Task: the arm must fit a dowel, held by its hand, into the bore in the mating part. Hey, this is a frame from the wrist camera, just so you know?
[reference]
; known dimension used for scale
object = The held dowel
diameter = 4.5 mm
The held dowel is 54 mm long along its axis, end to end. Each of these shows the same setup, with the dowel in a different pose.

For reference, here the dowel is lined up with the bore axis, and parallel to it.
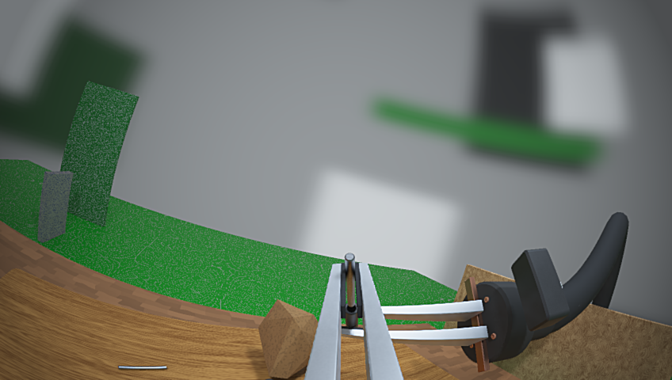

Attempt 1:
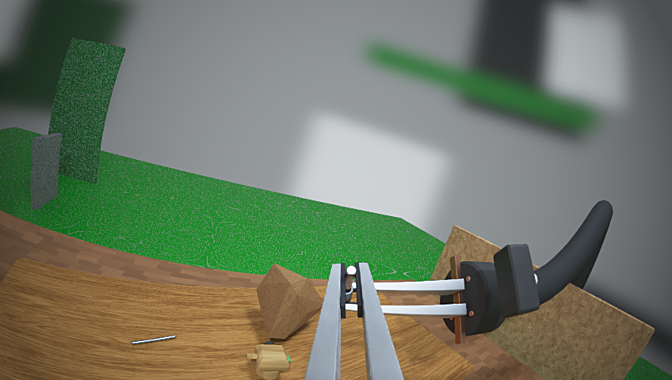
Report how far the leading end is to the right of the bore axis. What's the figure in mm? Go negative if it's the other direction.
0
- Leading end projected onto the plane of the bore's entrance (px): (347, 293)
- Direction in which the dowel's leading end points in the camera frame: [0.00, 0.49, 0.87]

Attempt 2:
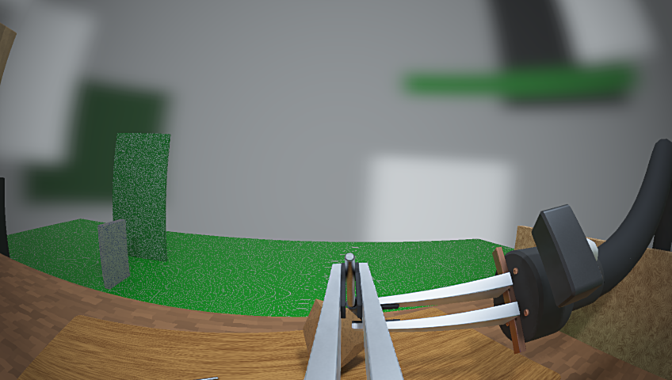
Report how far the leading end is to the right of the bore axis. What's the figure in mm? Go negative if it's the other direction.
0
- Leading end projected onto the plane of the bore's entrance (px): (352, 305)
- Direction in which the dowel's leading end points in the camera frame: [0.05, 0.74, 0.67]

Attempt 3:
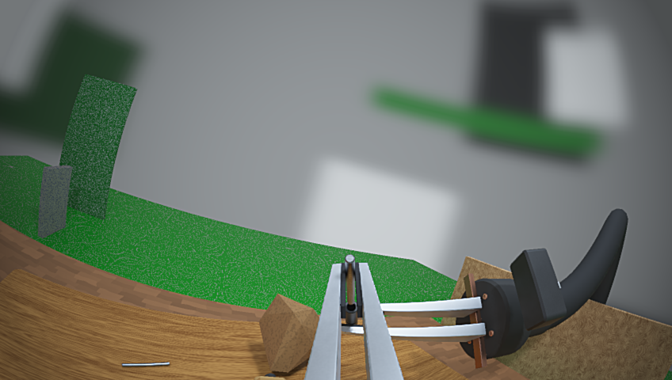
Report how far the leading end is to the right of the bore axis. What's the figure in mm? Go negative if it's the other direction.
0
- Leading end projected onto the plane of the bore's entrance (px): (351, 306)
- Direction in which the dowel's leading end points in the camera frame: [0.04, 0.71, 0.70]
